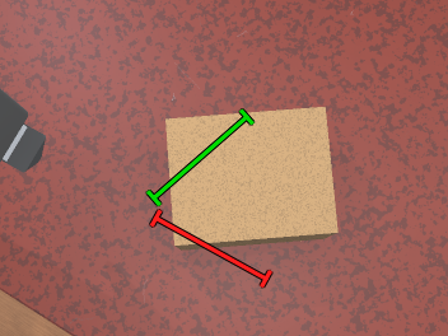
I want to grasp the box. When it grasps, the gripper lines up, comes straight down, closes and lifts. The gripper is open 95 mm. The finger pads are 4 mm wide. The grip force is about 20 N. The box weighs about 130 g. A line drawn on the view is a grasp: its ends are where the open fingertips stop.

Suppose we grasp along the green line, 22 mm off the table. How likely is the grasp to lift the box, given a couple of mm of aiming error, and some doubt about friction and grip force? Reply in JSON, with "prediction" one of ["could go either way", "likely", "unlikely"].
{"prediction": "unlikely"}
